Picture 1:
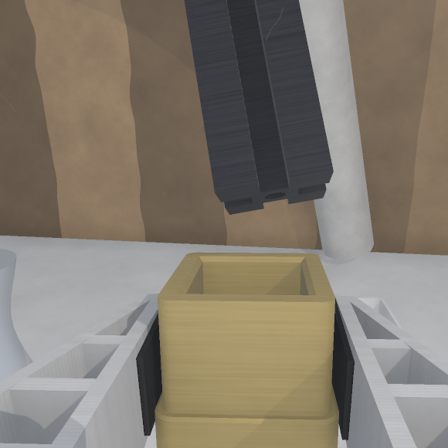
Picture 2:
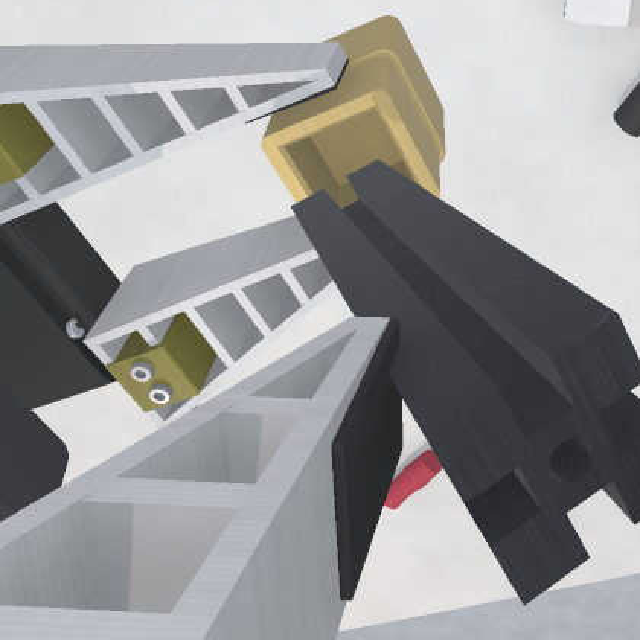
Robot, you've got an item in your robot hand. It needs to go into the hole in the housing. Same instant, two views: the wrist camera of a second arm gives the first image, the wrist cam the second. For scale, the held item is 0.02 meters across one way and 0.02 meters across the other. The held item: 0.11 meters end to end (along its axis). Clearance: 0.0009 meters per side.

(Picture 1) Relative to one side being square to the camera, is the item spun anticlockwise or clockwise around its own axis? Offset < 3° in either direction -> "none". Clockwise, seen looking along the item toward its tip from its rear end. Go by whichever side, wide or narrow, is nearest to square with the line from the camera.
none
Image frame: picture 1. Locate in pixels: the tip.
(275, 195)
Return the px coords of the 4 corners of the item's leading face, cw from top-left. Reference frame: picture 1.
(214, 193), (333, 171), (323, 198), (229, 214)
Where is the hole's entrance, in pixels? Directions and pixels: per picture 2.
(353, 170)
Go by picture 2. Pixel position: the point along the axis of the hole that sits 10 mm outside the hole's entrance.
(349, 192)
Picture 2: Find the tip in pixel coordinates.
(357, 223)
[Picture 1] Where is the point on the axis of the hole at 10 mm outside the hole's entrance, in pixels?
(249, 223)
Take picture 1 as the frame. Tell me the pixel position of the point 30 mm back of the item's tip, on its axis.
(249, 50)
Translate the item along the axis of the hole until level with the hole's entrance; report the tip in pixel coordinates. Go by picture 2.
(362, 188)
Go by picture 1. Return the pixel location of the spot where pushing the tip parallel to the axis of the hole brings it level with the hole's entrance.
(274, 273)
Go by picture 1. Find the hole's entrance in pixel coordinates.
(249, 272)
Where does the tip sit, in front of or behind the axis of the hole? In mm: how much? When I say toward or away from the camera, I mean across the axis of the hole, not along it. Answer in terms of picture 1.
In front, 0.3 mm
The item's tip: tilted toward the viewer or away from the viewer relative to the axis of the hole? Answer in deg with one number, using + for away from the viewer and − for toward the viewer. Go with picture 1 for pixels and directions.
-21.4
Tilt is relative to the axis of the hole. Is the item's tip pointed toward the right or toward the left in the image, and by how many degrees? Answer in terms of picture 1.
Toward the right, 9.9°
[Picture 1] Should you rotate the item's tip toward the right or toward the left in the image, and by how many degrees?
Toward the left, 9.9°
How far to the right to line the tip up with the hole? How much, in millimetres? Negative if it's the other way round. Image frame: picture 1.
-4.9
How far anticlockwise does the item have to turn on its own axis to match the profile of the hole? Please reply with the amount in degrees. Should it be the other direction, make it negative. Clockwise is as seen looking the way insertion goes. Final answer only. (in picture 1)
0.2
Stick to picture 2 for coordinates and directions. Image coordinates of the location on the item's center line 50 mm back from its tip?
(414, 286)
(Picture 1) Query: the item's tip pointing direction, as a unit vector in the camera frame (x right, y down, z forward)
[0.17, 0.97, -0.15]
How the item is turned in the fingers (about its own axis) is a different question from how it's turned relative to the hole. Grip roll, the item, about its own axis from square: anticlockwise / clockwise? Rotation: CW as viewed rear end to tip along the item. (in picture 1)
Anticlockwise
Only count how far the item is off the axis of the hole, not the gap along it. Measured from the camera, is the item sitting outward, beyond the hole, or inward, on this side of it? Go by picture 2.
Outward
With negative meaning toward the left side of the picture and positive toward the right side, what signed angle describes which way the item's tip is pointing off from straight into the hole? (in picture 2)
-11.1°
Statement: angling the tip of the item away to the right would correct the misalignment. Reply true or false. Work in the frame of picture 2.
true
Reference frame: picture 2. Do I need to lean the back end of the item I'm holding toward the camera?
No.
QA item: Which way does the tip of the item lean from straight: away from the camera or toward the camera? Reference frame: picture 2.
The tip leans 20.8° away from the camera.
